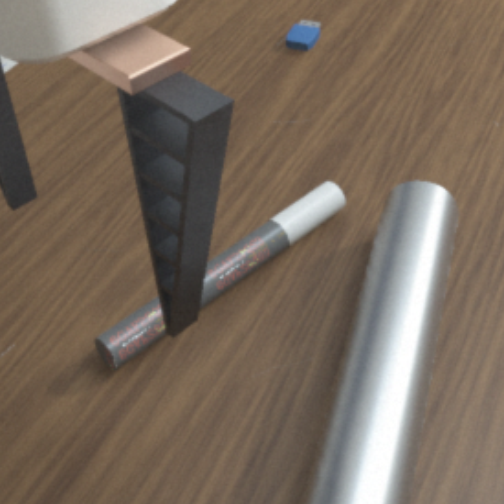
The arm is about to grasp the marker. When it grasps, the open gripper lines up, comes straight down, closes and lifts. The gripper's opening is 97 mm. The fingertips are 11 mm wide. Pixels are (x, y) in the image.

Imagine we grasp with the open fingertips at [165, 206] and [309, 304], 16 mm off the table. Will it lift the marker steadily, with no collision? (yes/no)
no
